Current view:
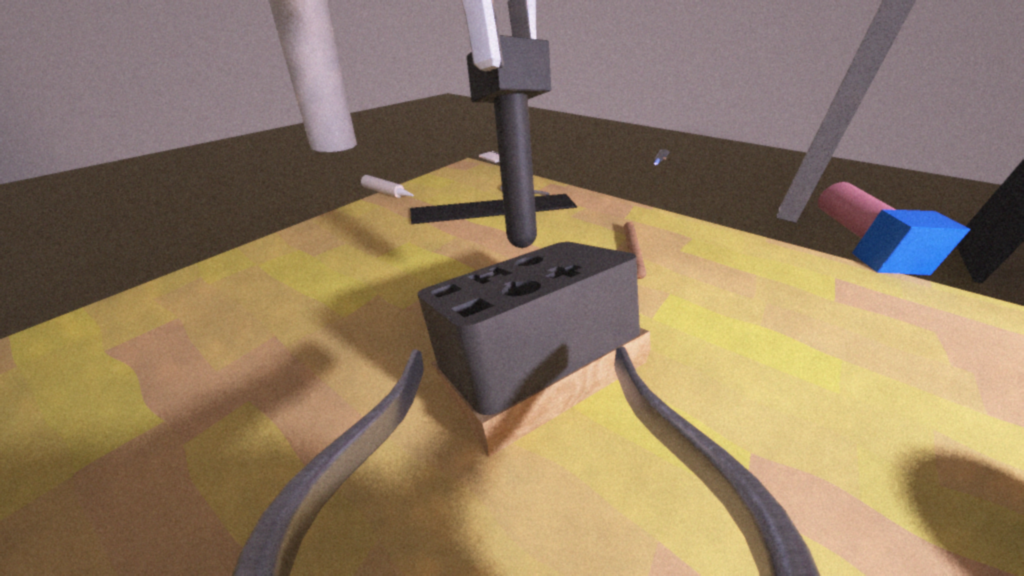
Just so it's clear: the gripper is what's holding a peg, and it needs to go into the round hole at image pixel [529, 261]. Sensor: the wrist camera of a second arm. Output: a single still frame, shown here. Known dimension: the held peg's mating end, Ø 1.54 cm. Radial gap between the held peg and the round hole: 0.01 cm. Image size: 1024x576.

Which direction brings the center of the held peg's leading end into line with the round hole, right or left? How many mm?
right, 2.0 mm
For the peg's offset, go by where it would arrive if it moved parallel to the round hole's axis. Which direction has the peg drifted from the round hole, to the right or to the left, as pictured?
It has drifted to the left.
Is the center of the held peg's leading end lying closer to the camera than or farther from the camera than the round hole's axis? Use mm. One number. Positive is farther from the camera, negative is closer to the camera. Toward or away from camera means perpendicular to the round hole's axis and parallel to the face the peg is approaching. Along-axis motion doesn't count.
-10.9
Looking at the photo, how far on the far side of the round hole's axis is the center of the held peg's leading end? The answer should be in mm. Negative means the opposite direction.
-10.9
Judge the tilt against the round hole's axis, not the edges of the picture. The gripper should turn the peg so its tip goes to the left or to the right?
So the tip goes to the right.
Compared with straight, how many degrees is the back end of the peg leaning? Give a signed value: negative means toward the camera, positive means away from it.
+3°
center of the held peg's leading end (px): (522, 247)
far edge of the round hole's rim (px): (528, 257)
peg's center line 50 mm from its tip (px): (514, 141)
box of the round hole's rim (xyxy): [514, 256, 543, 266]
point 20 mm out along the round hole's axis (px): (523, 225)
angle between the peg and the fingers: 5°
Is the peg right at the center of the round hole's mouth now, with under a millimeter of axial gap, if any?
no
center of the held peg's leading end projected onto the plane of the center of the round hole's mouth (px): (526, 267)
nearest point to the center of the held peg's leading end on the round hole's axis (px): (525, 241)
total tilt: 6°
